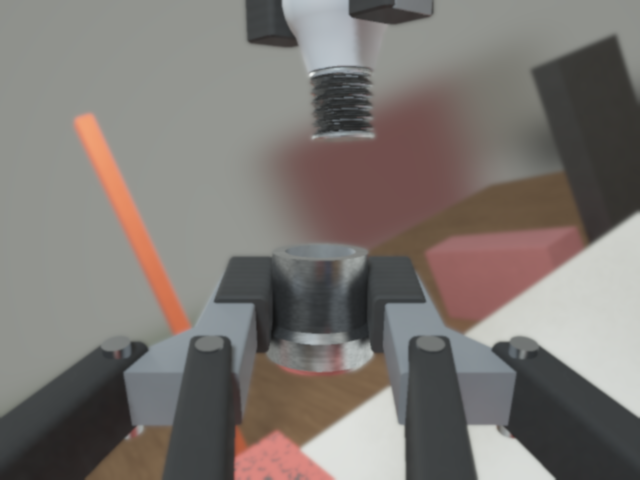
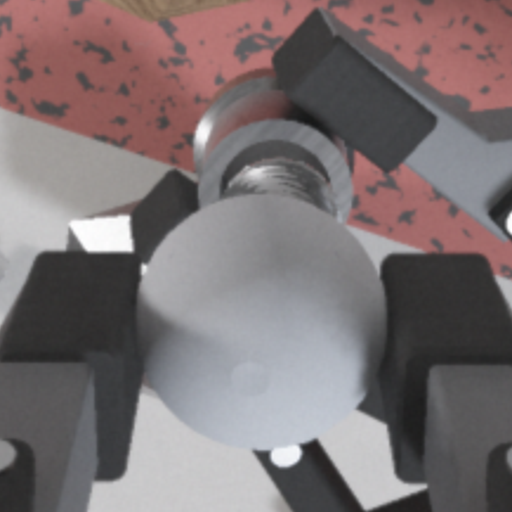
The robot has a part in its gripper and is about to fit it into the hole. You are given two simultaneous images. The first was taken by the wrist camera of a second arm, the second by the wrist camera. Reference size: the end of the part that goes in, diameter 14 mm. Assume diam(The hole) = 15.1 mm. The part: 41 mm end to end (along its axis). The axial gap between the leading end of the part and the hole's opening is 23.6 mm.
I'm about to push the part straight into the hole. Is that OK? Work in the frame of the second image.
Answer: Not yet. Tilt the part's back end 4° right, pivoting on its leading end. Move the part 0.6 mm left and 6.1 mm farther from the camera. Then push it straight in.
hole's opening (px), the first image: (320, 251)
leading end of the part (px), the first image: (343, 139)
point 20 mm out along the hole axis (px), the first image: (320, 156)
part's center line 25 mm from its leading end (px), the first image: (339, 18)
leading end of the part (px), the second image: (280, 213)
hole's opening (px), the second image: (275, 194)
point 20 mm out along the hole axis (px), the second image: (276, 250)
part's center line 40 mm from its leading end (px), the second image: (251, 375)
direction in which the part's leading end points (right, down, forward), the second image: [0.09, -0.34, 0.94]
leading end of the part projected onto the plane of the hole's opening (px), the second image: (278, 150)
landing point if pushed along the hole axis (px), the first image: (342, 248)
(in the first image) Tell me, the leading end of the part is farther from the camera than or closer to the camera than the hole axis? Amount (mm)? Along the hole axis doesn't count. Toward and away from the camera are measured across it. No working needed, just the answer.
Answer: farther, 3.9 mm
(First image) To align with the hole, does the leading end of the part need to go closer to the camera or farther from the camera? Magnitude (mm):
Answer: closer, 3.9 mm
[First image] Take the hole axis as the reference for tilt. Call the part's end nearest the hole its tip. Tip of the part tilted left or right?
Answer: Right
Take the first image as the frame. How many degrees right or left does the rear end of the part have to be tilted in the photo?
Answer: 3° right.
